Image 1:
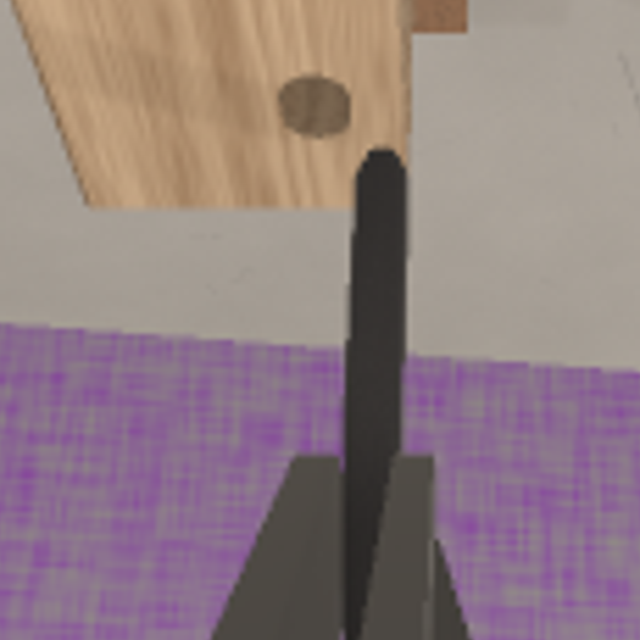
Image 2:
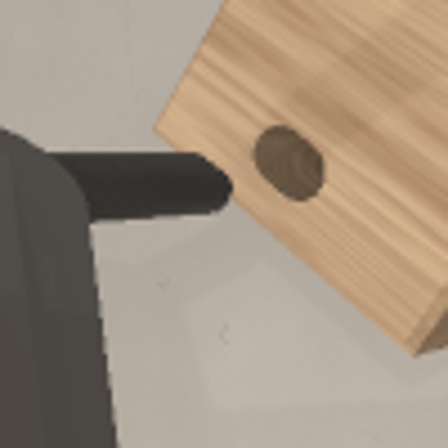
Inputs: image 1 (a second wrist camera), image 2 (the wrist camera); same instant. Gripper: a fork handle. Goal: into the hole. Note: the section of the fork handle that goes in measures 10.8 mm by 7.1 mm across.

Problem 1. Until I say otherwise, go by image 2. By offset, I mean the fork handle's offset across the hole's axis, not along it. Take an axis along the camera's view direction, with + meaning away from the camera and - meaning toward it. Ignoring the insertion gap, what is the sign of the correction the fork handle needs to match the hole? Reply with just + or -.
-
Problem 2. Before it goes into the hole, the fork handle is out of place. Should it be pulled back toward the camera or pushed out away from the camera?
Pulled back
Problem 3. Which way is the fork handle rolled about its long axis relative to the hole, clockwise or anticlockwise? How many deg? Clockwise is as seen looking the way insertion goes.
0°
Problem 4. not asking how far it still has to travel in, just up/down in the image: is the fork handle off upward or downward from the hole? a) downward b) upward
a
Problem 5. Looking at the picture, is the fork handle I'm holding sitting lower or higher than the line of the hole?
lower
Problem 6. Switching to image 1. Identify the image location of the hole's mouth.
(315, 107)
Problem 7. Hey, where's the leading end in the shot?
(383, 161)
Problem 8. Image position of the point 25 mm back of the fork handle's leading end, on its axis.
(377, 322)
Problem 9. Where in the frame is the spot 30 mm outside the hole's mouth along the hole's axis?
(302, 303)
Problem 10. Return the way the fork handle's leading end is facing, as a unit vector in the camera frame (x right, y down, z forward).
[0.00, -0.84, 0.53]
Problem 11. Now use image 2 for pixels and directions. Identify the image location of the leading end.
(216, 181)
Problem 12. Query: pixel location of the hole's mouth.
(288, 163)
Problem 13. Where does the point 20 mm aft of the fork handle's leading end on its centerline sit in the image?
(138, 185)
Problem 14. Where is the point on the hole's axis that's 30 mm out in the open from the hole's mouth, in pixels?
(173, 166)
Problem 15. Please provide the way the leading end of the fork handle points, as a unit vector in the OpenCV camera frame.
[0.66, 0.09, 0.74]
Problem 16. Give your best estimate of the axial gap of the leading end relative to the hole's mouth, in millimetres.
4
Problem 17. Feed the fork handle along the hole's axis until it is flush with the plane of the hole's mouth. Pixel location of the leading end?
(229, 181)
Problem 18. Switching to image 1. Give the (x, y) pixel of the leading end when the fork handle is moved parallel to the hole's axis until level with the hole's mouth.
(383, 140)
